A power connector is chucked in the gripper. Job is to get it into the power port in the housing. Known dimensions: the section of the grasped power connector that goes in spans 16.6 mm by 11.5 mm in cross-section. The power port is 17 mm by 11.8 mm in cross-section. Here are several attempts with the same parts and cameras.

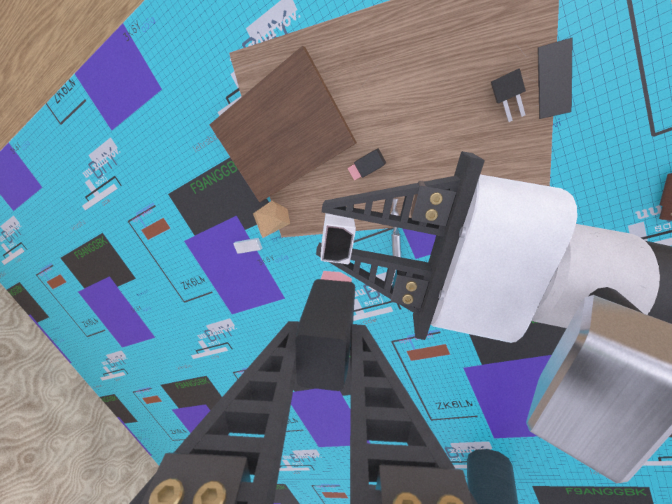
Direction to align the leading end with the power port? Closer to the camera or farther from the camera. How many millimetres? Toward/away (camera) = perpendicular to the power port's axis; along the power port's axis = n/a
closer, 6.9 mm
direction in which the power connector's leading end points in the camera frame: [0.12, -0.41, 0.90]

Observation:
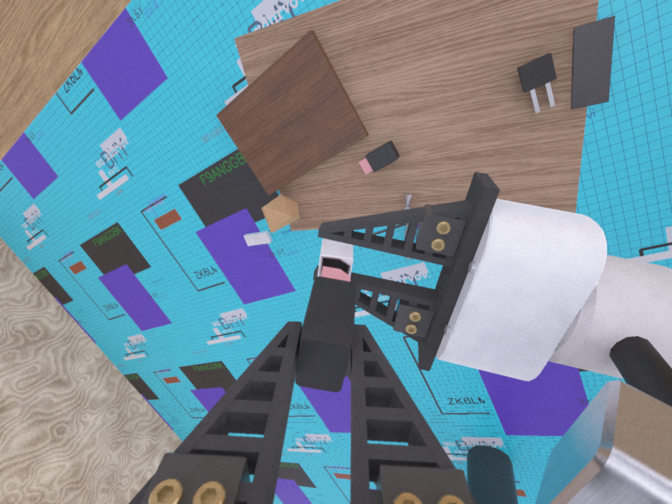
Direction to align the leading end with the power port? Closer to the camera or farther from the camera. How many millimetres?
farther, 3.0 mm
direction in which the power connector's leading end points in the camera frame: [0.08, -0.48, 0.87]

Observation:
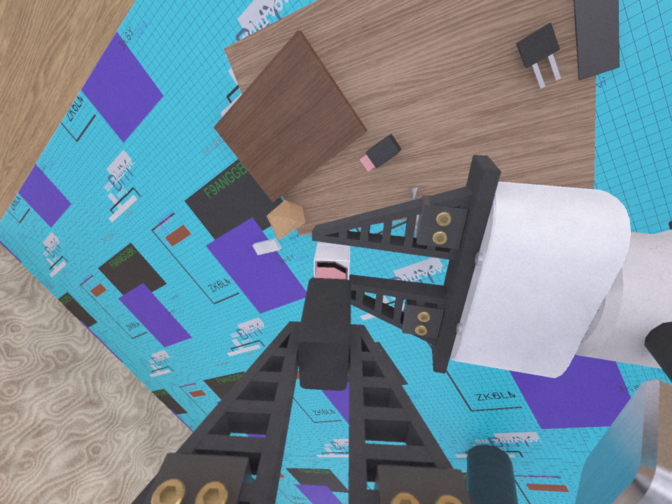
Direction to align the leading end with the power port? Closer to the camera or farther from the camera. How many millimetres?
0.0 mm
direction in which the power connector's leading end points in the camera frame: [0.04, -0.49, 0.87]

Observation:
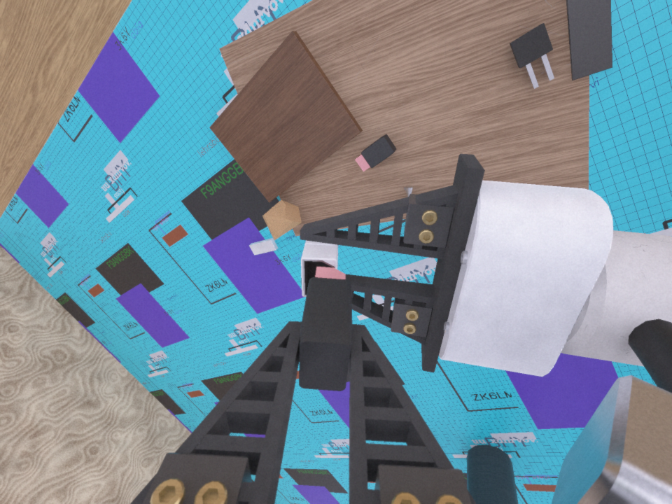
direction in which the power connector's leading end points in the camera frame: [0.03, -0.49, 0.87]

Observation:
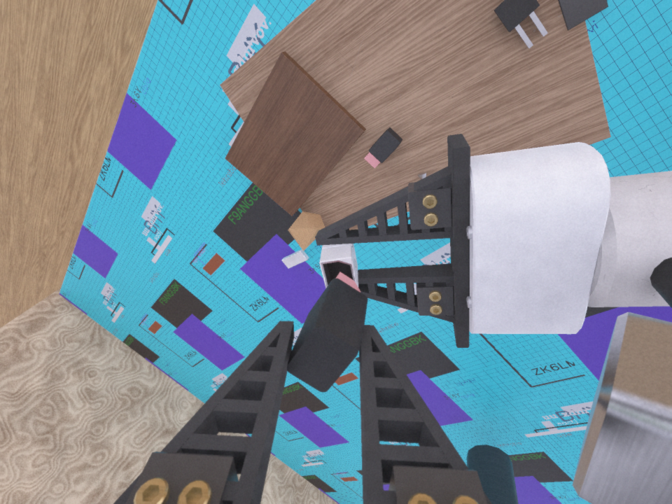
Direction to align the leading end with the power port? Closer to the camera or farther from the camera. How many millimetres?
farther, 1.2 mm
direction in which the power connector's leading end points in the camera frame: [0.15, -0.34, 0.93]
